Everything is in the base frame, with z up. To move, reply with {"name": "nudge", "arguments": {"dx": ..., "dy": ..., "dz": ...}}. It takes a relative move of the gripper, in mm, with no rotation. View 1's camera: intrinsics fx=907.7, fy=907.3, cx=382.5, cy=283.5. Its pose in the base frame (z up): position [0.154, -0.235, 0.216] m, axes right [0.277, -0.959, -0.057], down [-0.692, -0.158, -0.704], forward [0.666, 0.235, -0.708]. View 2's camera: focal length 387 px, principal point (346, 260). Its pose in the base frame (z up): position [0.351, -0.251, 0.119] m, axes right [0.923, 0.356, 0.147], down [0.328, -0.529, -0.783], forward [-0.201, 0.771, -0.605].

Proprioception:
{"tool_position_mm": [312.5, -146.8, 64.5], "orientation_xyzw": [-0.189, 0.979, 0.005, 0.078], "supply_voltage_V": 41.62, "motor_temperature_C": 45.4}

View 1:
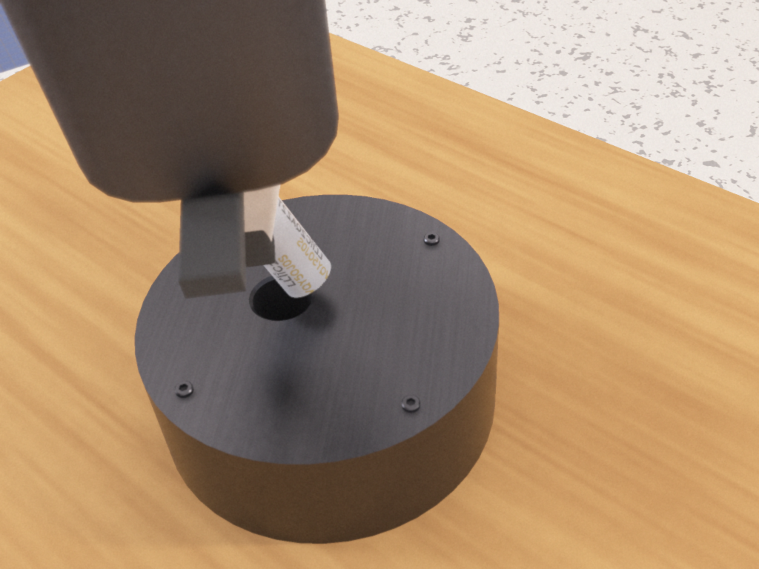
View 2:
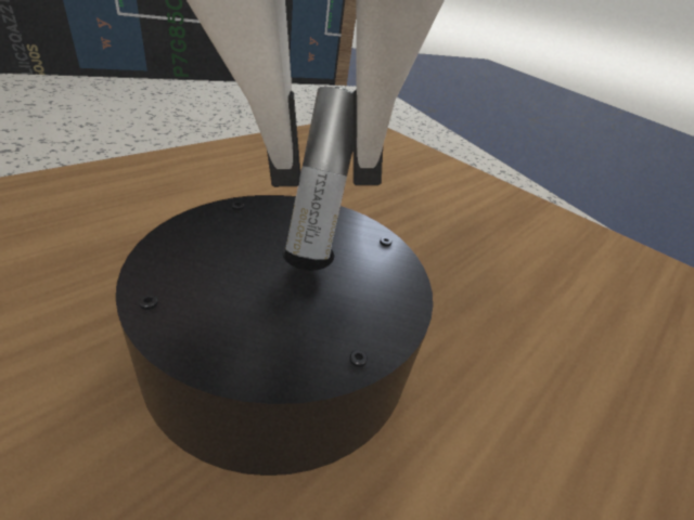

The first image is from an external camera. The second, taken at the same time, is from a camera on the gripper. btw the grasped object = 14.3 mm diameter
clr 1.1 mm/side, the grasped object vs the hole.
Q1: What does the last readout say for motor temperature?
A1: 45.4 C
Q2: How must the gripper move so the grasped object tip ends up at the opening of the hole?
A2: {"name": "nudge", "arguments": {"dx": -2.7, "dy": 7.8, "dz": -6.2}}
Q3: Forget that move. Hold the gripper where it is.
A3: {"name": "nudge", "arguments": {"dx": 0.0, "dy": 0.0, "dz": 0.0}}
